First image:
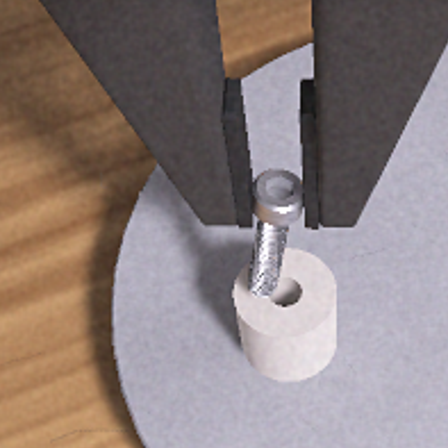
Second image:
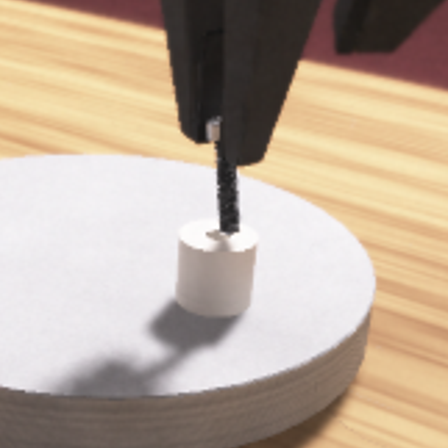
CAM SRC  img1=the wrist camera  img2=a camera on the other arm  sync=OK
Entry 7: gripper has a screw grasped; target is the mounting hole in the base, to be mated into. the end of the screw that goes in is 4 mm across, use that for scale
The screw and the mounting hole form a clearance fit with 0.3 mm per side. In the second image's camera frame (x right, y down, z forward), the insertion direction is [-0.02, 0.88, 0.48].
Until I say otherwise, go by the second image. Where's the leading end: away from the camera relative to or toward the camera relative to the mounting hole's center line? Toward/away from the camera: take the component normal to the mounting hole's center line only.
Toward
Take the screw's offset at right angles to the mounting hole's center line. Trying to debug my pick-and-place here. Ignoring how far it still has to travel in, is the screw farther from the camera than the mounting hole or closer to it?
Closer
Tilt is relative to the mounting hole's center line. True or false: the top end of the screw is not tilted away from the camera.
False
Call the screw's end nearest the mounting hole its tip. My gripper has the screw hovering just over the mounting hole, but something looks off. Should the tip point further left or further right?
Further left.
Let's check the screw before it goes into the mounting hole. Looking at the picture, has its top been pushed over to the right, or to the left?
Left
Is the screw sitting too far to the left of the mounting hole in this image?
No
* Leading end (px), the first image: (262, 285)
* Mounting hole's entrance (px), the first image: (285, 291)
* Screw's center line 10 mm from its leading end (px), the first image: (270, 240)
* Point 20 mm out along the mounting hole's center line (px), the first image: (276, 199)
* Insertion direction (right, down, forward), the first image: [0.01, 0.39, 0.92]
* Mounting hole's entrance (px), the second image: (218, 235)
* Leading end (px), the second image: (229, 231)
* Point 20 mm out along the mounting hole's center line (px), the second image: (227, 128)
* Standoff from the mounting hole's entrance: 1.9 mm
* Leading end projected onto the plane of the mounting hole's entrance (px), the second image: (229, 241)
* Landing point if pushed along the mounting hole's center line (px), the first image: (263, 293)
